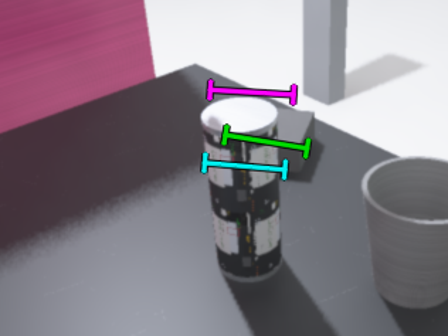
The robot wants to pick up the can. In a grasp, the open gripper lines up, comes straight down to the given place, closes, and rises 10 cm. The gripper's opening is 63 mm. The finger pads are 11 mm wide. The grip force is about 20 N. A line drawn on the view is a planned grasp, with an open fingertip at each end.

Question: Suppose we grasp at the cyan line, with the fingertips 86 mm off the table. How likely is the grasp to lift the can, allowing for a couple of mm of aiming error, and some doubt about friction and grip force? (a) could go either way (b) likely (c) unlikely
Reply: b
